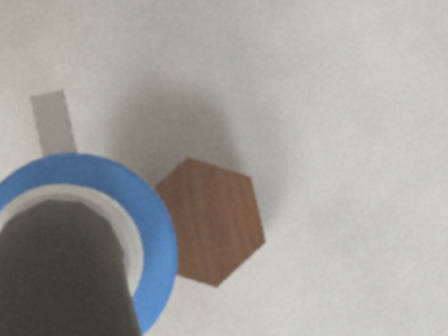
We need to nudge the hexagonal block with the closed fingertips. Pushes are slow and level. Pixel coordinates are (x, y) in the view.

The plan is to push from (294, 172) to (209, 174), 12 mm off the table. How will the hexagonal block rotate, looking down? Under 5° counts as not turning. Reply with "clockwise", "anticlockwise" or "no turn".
anticlockwise
